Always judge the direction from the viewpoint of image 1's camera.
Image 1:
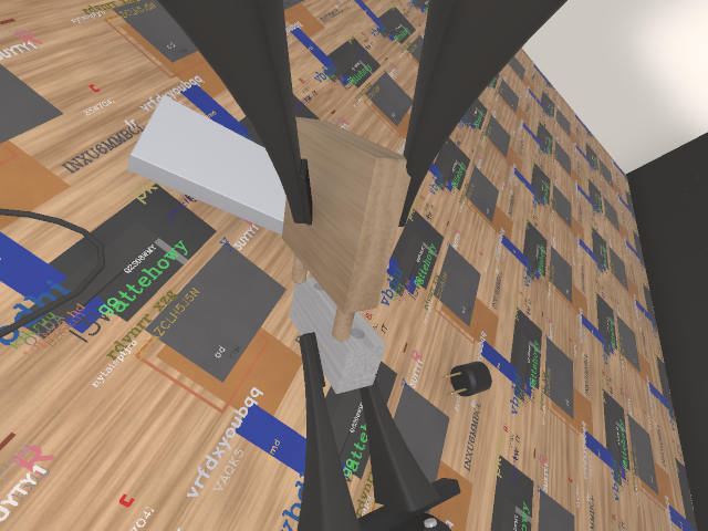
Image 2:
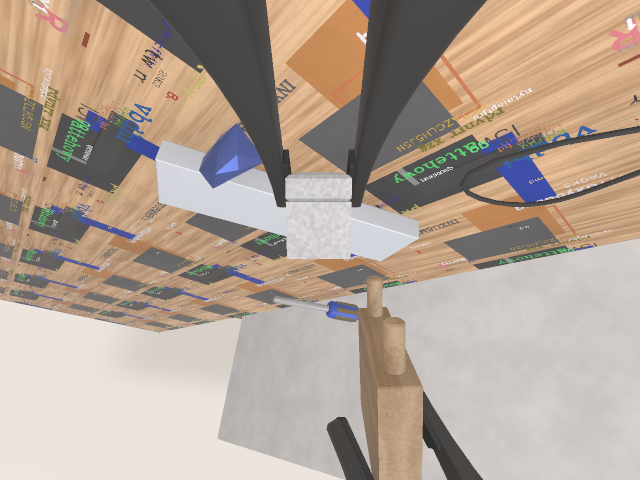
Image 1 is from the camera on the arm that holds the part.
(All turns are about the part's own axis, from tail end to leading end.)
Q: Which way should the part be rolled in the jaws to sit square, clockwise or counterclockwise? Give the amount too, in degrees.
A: clockwise, 30.2°
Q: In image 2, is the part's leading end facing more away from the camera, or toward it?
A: toward
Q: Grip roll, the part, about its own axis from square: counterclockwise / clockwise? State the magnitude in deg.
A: counterclockwise, 30.2°
